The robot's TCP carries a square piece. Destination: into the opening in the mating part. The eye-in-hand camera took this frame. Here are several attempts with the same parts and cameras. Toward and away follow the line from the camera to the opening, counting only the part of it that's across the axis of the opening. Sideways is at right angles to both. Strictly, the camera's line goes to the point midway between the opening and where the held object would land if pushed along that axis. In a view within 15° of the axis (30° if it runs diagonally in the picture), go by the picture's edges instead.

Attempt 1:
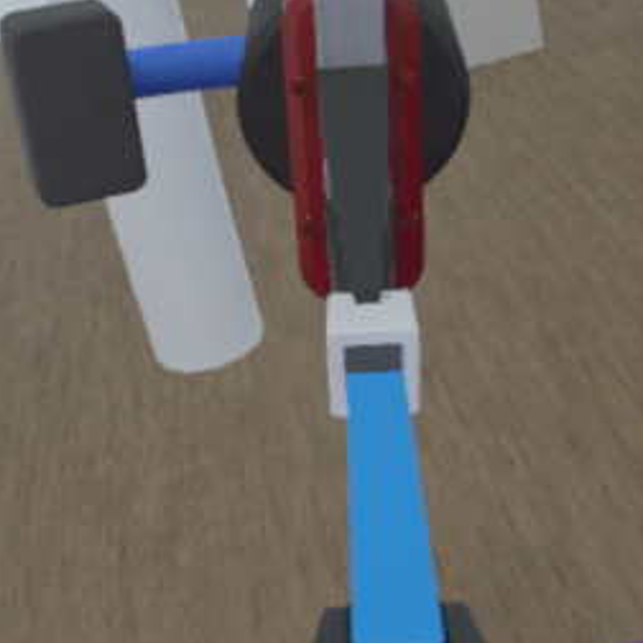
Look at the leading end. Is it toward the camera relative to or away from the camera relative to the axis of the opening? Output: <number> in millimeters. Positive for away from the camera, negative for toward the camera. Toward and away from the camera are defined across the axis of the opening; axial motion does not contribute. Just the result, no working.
0.0

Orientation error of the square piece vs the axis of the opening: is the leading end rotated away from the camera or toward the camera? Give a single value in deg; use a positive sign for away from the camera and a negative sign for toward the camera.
0.0

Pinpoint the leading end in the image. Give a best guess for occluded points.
(376, 398)

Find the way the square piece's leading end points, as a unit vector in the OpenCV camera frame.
[0.04, -0.30, 0.95]

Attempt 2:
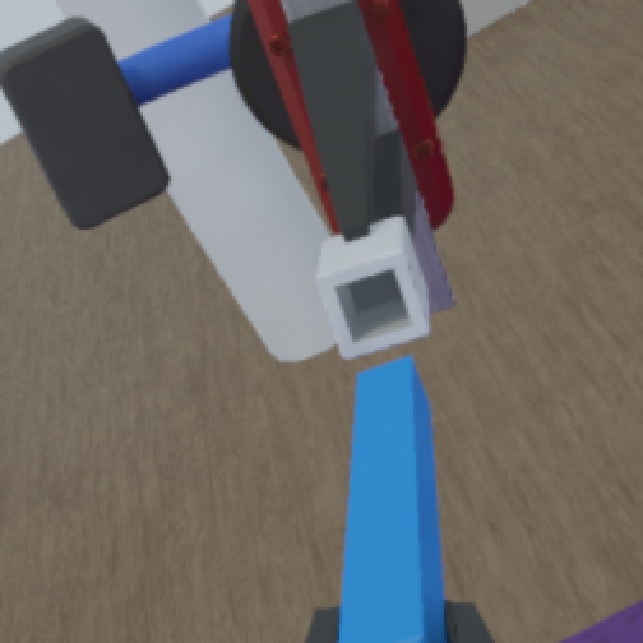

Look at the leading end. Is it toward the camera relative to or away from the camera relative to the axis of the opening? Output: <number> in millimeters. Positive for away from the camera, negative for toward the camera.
9.9

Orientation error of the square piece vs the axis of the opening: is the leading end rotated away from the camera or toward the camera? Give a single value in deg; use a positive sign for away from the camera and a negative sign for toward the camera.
0.0

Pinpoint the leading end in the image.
(393, 388)

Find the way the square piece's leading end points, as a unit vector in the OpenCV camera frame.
[0.07, -0.32, 0.94]

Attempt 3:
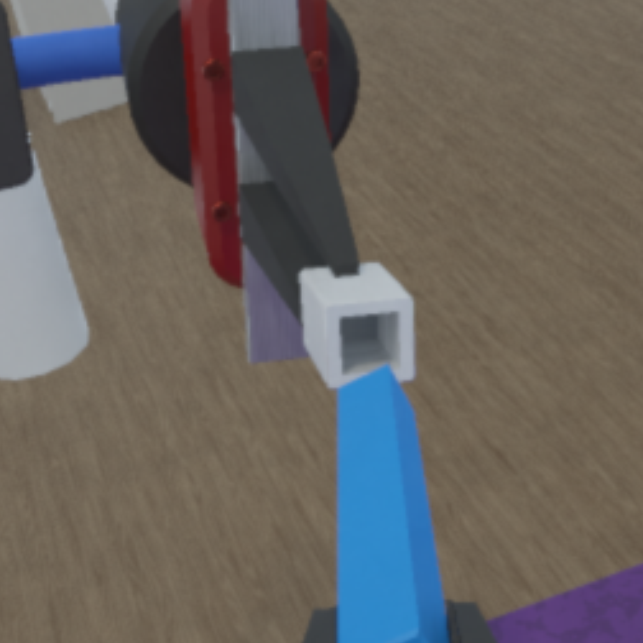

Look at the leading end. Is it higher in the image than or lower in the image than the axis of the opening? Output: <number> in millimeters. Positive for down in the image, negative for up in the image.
4.4

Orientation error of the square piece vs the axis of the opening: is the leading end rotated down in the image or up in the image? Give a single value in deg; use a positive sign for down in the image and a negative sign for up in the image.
-0.3

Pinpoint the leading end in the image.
(375, 398)

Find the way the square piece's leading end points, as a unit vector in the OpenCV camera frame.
[0.04, -0.30, 0.95]

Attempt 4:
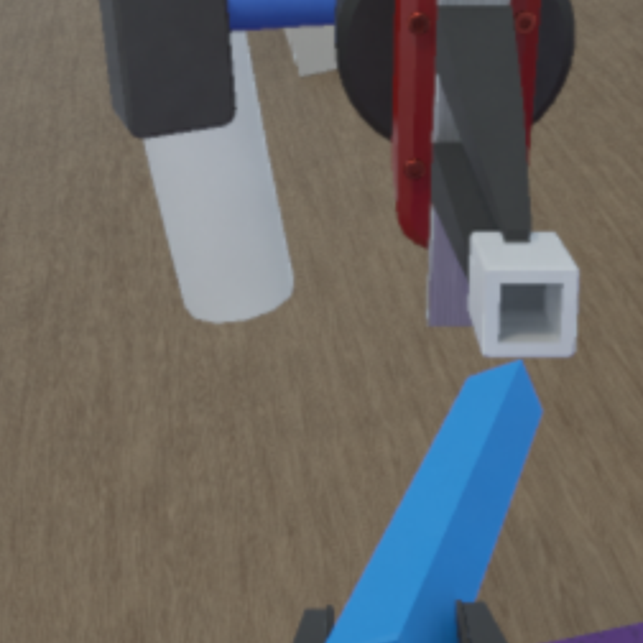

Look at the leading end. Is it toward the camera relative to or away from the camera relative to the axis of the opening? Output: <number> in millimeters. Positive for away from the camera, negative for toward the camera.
6.0

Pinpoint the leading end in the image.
(505, 393)

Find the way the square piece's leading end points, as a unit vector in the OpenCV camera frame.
[0.29, -0.31, 0.91]
